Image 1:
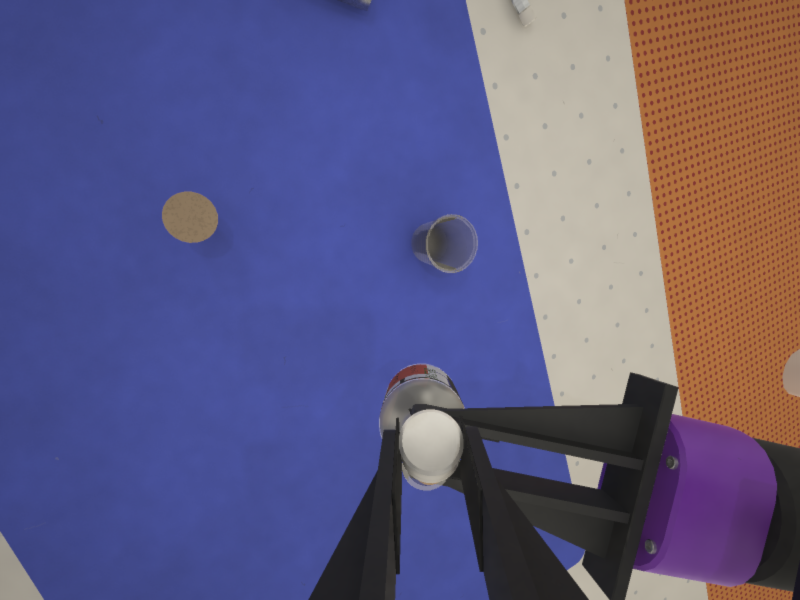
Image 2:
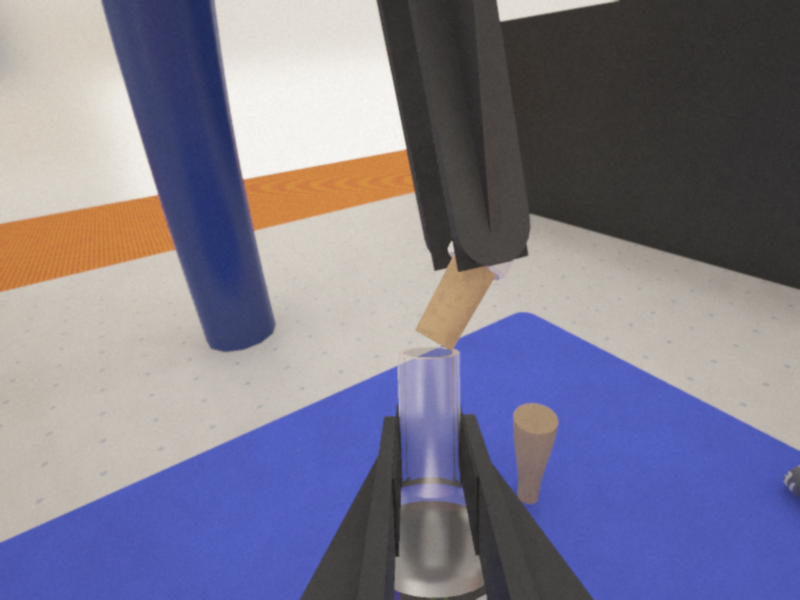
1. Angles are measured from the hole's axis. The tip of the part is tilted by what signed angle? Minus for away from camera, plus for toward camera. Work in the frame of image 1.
-32°
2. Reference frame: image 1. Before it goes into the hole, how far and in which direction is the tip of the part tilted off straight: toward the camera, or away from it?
32° away from the camera
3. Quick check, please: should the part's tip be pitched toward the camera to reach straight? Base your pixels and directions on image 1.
Yes
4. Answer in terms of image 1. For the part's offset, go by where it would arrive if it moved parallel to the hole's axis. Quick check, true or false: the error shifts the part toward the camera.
True
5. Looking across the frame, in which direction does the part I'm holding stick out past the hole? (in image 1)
To the right.
